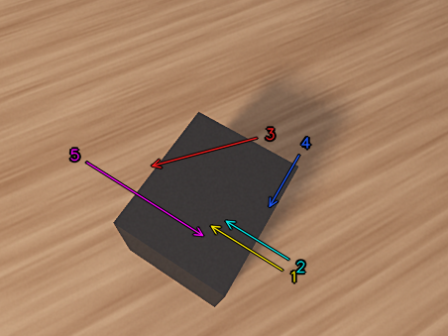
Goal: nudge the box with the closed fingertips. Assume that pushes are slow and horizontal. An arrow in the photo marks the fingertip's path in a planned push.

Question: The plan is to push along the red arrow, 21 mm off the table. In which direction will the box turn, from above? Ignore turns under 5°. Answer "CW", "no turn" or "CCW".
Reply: CCW
